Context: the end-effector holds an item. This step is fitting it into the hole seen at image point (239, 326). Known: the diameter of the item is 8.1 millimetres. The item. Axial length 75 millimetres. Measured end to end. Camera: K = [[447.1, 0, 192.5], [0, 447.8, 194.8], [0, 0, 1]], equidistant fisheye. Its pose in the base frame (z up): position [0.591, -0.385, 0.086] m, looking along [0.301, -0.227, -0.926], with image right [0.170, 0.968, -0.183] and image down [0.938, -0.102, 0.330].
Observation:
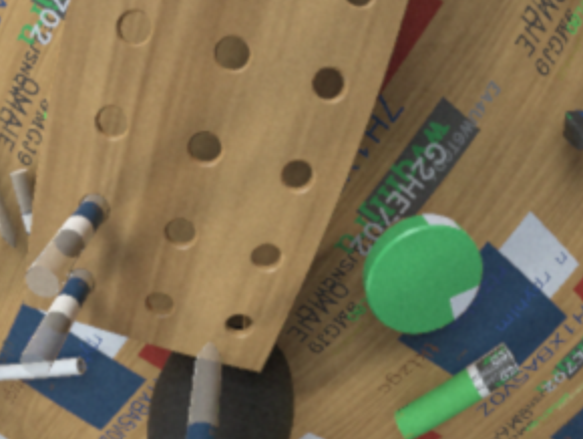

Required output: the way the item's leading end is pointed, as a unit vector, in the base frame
[-0.05, -0.09, -1.00]
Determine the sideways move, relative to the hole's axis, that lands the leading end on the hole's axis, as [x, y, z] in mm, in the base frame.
[-5.2, 10.3, -0.7]
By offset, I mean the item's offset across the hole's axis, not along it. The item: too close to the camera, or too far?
Too far
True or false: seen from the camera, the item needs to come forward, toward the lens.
True
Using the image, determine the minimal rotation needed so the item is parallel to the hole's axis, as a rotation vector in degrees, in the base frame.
[0, 0, 0]
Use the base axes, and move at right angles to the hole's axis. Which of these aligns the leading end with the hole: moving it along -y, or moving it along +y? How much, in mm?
+y, 10.3 mm
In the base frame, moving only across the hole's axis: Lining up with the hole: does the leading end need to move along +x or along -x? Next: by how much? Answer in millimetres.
-x, 5.2 mm
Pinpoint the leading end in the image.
(210,344)
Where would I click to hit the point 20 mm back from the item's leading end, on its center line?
(206,385)
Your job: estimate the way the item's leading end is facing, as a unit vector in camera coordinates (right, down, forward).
[0.09, -0.36, 0.93]
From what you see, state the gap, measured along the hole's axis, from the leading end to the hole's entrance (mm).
1.7 mm
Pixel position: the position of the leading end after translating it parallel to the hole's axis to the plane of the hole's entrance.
(210,340)
